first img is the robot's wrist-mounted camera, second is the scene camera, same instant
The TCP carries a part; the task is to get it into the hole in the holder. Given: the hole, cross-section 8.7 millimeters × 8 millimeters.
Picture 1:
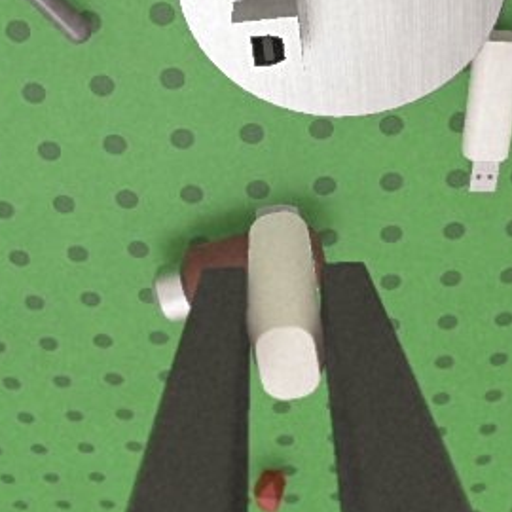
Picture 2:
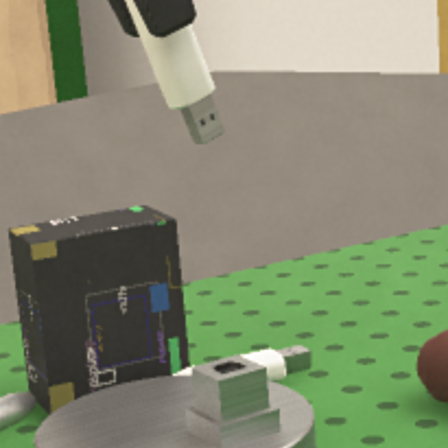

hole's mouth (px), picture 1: [268, 50]
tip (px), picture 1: [280, 224]
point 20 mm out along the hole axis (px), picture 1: [268, 90]
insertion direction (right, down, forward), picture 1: [0.02, -0.70, 0.71]
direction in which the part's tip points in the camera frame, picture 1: [0.02, -0.46, 0.89]
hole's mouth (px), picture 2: [228, 367]
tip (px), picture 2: [207, 138]
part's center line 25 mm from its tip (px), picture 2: [175, 55]
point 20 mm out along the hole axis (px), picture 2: [222, 302]
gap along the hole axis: 68 mm
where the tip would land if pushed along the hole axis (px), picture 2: [227, 364]
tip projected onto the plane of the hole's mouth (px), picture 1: [278, 52]
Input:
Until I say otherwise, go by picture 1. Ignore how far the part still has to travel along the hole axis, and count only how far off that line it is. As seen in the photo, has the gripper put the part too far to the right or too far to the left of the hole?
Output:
It has put it too far to the right.
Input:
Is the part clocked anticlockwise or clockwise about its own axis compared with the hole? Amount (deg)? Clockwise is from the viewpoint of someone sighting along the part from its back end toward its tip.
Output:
anticlockwise, 3 deg
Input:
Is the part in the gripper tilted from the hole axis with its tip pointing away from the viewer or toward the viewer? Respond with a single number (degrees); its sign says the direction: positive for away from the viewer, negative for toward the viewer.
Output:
17
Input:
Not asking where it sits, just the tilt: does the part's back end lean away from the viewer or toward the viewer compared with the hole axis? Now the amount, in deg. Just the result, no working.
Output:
toward, 17 deg
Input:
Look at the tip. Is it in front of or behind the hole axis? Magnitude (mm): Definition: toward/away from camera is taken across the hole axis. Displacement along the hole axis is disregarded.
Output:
behind, 1 mm
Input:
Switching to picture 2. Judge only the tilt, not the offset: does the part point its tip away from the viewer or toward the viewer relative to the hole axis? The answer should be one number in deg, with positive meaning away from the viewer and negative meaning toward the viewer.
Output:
6
